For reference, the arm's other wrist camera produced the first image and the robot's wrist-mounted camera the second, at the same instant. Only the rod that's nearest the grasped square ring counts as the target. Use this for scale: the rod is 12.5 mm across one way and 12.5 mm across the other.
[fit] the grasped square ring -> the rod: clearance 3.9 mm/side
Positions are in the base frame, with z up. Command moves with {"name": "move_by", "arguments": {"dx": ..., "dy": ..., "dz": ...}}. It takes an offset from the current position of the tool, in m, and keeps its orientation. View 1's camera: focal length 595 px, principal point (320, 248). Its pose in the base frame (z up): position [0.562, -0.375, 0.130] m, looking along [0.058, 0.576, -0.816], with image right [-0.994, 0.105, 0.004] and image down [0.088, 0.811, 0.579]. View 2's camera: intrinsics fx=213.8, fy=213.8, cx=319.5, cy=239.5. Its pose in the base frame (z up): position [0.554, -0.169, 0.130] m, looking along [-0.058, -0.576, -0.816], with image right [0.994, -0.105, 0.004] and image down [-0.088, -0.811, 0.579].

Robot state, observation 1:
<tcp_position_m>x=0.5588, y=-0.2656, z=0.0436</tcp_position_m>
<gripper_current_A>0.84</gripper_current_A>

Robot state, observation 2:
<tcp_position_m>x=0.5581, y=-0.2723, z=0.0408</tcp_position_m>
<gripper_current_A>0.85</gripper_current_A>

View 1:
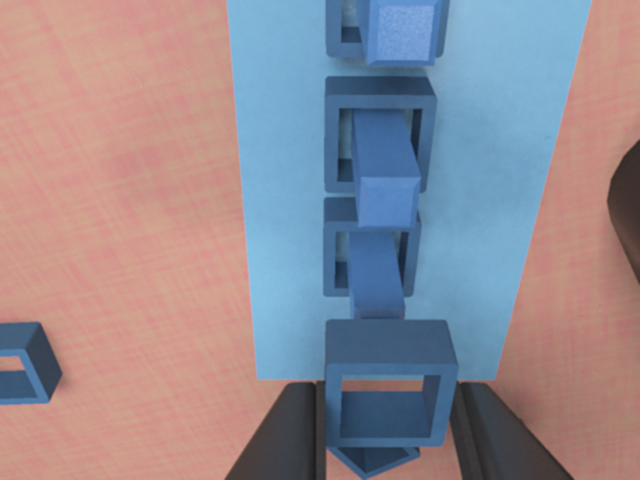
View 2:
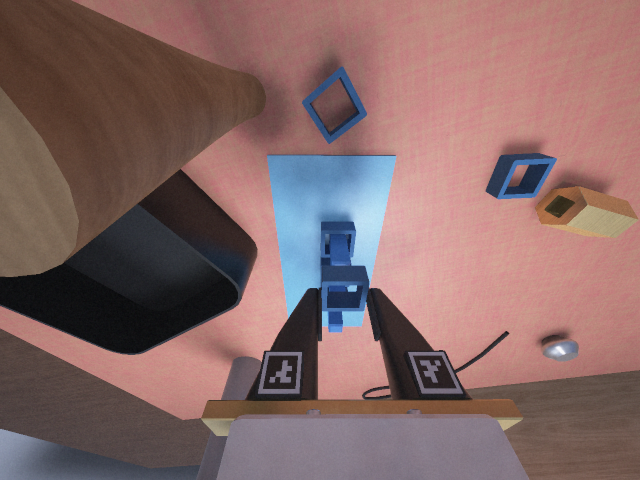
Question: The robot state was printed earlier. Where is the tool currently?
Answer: x=0.5581, y=-0.2723, z=0.0408
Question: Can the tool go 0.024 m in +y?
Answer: {"name": "move_by", "arguments": {"dx": 0.0000, "dy": 0.0240, "dz": 0.0000}}
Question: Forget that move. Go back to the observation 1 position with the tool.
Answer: {"name": "move_by", "arguments": {"dx": 0.0007, "dy": 0.0067, "dz": 0.0028}}
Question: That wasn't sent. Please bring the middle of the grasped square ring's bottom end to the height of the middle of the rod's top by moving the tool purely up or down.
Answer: {"name": "move_by", "arguments": {"dx": 0.0000, "dy": 0.0000, "dz": -0.0102}}
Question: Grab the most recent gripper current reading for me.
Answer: 0.85 A
